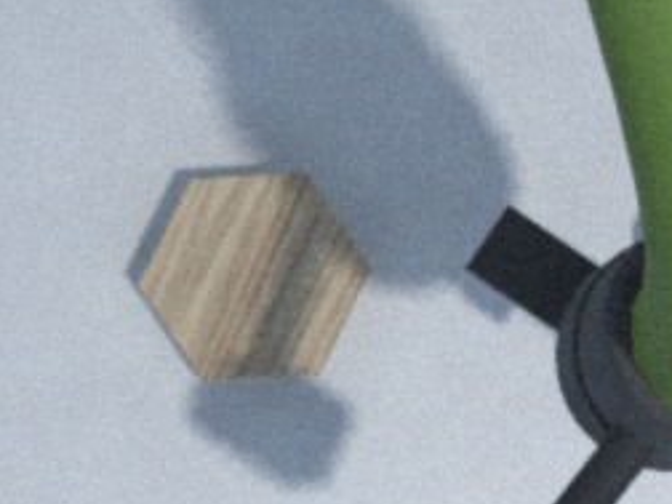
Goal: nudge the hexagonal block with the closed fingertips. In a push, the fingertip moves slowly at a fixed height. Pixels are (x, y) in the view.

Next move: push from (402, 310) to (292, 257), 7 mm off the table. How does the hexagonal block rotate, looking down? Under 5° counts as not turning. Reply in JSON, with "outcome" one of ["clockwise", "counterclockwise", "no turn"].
{"outcome": "counterclockwise"}
